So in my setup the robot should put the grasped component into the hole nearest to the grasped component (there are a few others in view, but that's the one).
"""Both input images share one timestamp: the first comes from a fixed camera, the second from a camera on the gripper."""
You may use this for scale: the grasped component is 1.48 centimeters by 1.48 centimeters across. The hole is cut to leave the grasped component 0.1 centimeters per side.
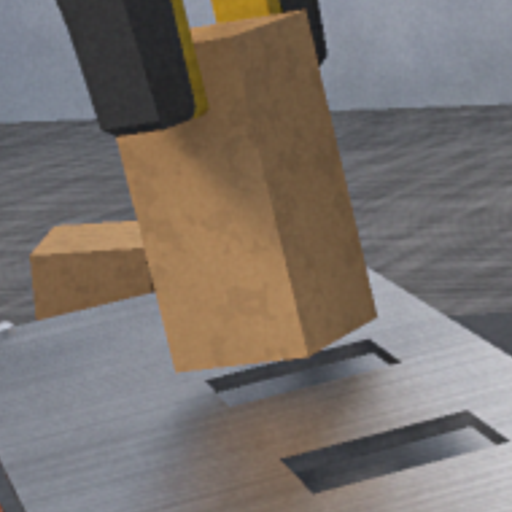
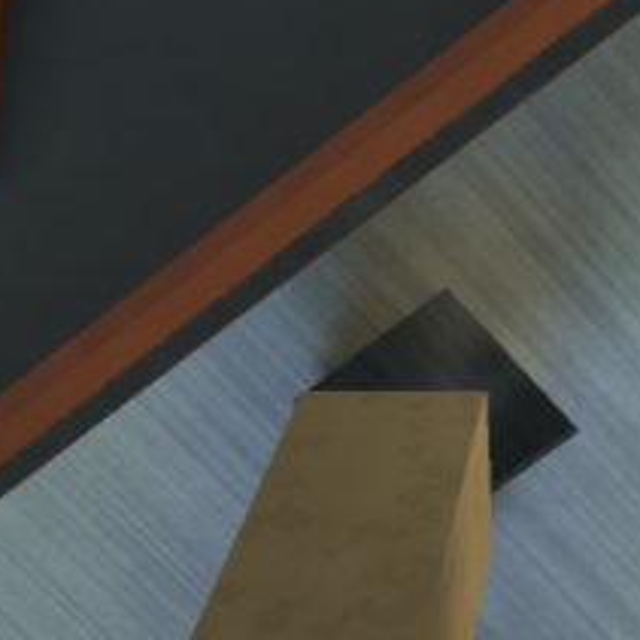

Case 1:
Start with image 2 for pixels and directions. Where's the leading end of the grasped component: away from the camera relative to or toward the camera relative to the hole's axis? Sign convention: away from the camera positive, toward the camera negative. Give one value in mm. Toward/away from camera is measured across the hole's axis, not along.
4.3
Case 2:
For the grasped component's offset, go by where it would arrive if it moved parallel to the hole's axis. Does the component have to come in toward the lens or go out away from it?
in
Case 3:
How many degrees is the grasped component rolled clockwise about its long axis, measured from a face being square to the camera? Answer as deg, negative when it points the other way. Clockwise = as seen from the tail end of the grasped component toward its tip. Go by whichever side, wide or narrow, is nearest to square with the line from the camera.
-18
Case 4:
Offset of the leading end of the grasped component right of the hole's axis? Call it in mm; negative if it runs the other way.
-1.6
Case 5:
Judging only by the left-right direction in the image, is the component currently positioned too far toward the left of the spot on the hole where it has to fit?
Yes
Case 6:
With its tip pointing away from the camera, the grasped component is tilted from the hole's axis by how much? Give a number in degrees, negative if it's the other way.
0
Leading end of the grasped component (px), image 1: (278, 344)
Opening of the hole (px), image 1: (301, 371)
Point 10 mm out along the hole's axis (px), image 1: (277, 272)
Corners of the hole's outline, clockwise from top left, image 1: (204, 380), (369, 338), (402, 362), (229, 406)
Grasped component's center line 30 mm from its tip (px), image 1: (205, 46)
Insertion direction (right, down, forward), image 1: [0.18, 0.95, 0.23]
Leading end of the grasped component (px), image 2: (398, 471)
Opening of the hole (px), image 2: (436, 416)
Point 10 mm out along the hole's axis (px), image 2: (414, 489)
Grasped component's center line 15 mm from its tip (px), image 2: (360, 592)
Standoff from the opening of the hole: 2.3 mm
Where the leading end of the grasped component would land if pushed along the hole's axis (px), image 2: (404, 454)
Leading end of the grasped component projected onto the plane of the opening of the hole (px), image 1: (283, 367)
